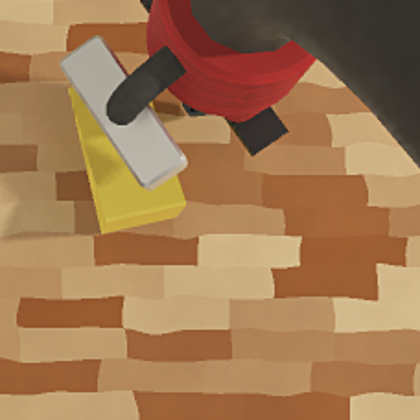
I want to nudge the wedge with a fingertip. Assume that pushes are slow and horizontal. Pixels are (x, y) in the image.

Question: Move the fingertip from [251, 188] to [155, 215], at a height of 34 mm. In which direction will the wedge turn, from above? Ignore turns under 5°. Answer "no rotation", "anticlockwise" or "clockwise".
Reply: clockwise
